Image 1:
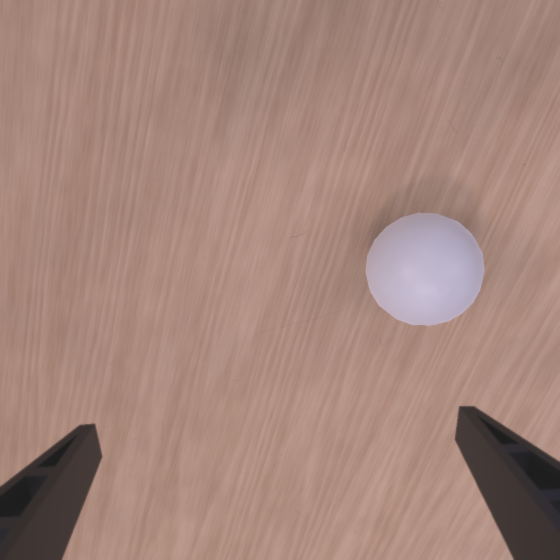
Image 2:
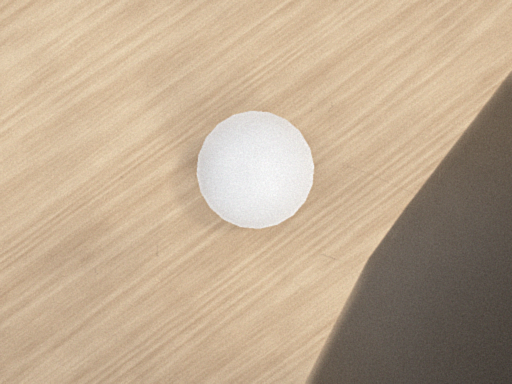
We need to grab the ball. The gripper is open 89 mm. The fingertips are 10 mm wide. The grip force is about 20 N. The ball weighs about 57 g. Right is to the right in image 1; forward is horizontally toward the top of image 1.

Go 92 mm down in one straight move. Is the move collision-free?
Yes
